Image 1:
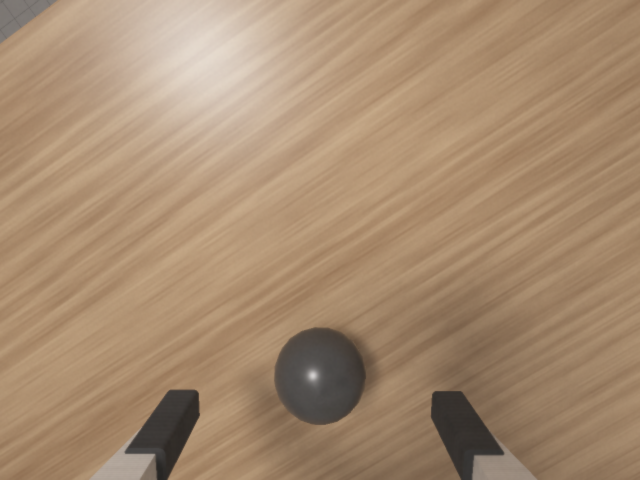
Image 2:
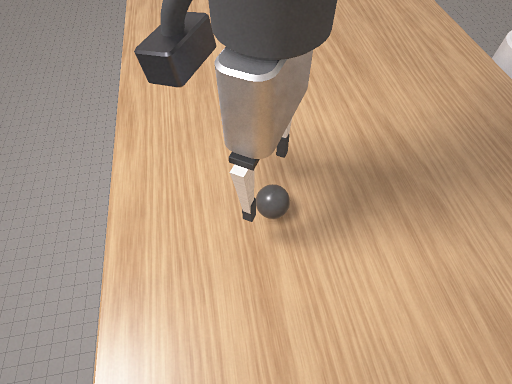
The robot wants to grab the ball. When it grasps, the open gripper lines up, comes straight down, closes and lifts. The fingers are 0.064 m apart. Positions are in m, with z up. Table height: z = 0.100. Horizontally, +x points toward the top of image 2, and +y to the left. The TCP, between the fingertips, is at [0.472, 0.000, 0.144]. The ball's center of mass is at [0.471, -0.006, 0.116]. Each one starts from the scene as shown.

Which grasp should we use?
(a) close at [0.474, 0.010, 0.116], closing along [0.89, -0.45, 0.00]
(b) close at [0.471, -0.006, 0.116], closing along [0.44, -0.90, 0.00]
(b)

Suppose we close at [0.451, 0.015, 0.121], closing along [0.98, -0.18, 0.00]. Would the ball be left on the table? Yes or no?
Yes

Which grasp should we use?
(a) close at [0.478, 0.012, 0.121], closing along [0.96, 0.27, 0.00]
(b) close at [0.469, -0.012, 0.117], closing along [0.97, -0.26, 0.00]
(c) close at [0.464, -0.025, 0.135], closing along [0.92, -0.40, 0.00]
(b)
